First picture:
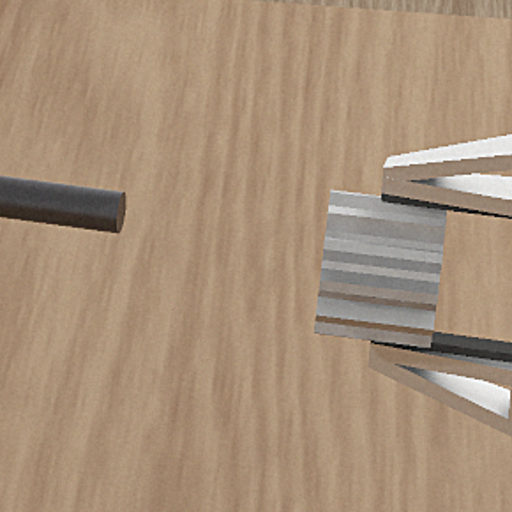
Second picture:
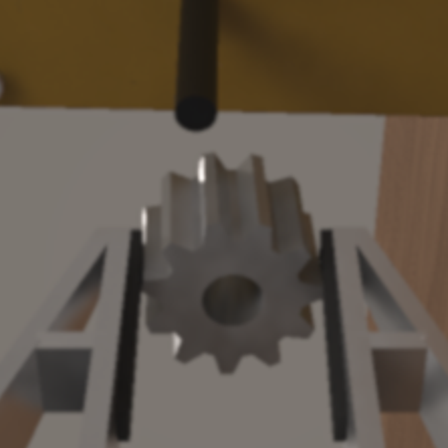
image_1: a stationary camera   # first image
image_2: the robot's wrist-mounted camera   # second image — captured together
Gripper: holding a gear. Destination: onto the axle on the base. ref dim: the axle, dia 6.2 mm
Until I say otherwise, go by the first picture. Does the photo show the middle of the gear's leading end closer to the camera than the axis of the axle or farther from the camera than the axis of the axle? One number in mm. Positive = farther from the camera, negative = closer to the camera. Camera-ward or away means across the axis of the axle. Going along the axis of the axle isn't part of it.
+4.4
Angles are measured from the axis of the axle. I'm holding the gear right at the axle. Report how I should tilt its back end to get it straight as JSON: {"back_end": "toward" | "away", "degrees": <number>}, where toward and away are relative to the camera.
{"back_end": "toward", "degrees": 8}
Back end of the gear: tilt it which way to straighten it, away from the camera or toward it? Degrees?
Toward the camera, 8°
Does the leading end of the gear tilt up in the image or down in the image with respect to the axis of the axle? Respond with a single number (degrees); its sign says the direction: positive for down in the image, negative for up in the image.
+1
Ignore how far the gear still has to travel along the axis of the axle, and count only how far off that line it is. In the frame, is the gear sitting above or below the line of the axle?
Below
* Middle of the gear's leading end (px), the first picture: x=322, y=261
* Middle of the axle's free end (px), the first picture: x=121, y=212
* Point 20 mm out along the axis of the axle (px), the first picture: x=256, y=231
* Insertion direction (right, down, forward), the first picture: [-0.95, -0.12, 0.28]
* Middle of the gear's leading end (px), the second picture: x=227, y=226
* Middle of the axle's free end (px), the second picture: x=195, y=114
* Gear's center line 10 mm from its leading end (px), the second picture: x=230, y=269
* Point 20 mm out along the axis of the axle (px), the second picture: x=192, y=199
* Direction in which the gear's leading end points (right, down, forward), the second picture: [-0.04, -0.54, 0.84]
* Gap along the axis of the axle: 29.3 mm
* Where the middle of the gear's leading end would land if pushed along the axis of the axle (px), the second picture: x=227, y=96
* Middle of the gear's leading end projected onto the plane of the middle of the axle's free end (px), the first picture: x=124, y=234
